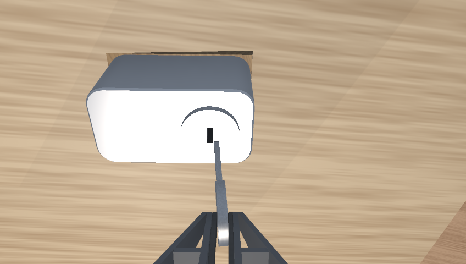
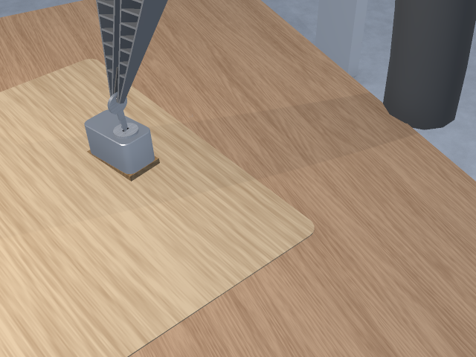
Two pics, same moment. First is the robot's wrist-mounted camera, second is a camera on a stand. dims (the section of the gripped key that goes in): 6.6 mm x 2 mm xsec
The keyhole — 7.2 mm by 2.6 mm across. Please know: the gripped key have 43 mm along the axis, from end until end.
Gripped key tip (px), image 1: (216, 143)
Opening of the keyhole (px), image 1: (210, 135)
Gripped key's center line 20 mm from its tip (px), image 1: (219, 181)
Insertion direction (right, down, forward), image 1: [0.00, -0.56, 0.83]
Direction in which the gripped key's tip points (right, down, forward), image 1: [-0.07, -0.66, 0.75]
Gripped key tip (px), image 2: (125, 130)
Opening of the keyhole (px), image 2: (125, 129)
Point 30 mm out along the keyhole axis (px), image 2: (120, 101)
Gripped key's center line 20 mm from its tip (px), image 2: (120, 114)
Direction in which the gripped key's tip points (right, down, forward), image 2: [0.08, 0.70, 0.71]
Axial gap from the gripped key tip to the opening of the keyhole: 1.3 mm
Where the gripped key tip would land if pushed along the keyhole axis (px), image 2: (125, 131)
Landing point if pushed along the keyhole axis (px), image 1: (216, 141)
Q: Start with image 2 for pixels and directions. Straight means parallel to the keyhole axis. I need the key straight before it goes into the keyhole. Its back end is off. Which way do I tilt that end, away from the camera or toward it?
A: Away from the camera.
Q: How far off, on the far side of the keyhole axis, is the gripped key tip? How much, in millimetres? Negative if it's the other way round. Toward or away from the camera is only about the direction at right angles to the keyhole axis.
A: -3.6
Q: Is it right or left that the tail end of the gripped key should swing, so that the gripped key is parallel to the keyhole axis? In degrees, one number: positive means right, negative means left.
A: 3
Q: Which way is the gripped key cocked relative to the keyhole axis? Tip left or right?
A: Right
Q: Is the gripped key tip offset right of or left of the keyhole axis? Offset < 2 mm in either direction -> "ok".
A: ok
